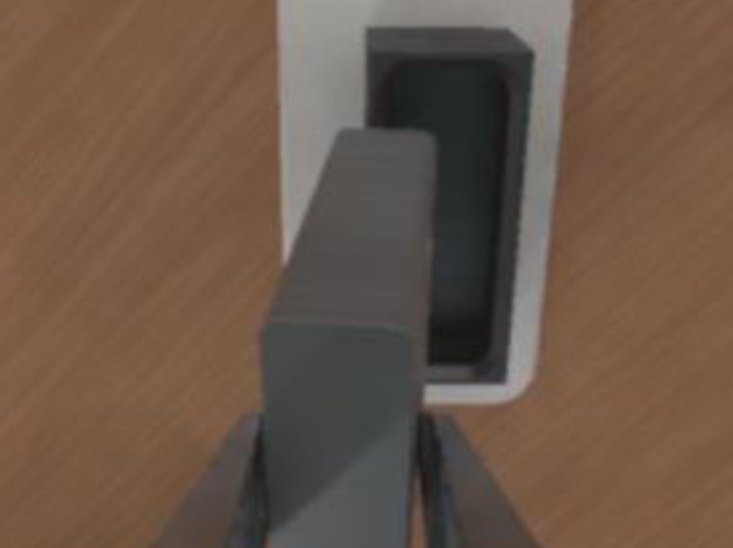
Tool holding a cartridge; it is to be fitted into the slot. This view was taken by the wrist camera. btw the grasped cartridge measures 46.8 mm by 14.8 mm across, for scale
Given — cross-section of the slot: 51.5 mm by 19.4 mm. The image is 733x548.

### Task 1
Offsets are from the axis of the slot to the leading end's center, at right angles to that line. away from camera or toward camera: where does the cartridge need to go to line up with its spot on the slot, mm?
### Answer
toward camera, 1.3 mm
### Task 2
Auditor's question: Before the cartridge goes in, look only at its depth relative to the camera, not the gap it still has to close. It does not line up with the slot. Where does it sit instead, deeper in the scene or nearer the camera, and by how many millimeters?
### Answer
Deeper in the scene, 1.3 mm
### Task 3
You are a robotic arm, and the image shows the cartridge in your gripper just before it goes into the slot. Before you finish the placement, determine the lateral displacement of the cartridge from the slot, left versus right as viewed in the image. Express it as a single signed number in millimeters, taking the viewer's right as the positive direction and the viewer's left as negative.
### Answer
-10.6 mm
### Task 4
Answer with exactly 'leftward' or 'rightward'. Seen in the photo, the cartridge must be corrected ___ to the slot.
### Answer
rightward
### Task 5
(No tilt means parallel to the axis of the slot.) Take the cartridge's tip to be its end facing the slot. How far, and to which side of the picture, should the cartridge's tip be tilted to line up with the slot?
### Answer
8° to the left
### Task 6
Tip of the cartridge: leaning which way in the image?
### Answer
Right
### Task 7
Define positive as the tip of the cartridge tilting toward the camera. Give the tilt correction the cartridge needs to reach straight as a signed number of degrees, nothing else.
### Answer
-5
